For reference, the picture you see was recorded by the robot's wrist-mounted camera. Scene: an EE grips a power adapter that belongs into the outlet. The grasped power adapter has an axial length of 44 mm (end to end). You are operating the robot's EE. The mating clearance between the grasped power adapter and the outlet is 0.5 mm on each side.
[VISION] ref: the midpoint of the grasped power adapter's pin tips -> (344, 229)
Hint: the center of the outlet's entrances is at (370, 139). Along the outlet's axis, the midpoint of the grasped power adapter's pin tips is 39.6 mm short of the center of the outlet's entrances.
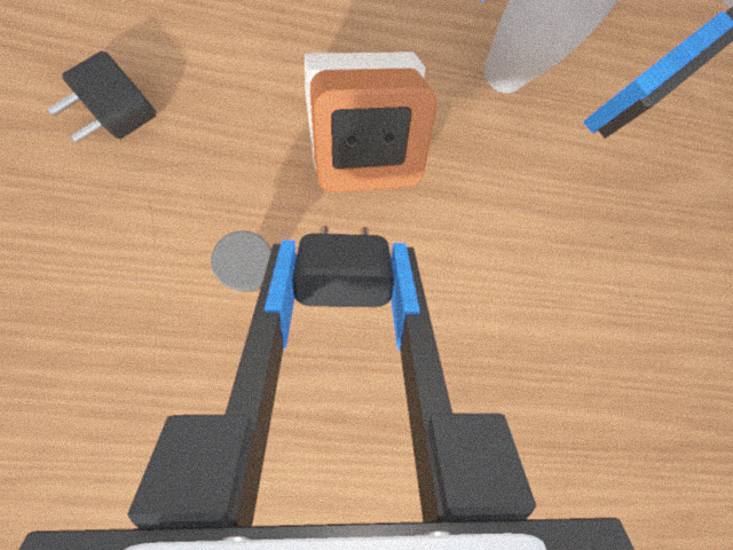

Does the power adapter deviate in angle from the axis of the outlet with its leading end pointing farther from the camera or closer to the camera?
Farther
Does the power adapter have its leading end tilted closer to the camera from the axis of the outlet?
No
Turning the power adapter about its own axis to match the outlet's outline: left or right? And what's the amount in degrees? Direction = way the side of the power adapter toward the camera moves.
1 degree left
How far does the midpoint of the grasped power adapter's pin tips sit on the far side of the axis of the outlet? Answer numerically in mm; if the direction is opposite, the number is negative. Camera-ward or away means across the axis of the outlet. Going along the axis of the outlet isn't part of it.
17.0
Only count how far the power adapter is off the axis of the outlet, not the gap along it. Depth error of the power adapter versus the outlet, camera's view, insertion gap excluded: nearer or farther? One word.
farther
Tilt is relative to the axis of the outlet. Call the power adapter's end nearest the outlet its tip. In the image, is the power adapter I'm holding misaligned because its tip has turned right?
Yes
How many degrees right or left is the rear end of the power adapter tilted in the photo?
6° left.
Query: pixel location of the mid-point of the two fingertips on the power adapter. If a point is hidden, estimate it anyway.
(344, 260)
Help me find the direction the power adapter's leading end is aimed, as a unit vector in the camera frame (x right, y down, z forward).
[-0.04, -0.64, 0.77]
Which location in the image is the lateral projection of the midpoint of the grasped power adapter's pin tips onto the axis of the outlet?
(388, 185)
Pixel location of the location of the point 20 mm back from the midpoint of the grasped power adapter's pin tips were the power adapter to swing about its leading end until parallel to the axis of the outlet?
(351, 259)
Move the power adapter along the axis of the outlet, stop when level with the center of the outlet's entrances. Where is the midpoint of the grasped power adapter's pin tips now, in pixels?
(333, 181)
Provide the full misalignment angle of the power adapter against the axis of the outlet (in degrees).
13
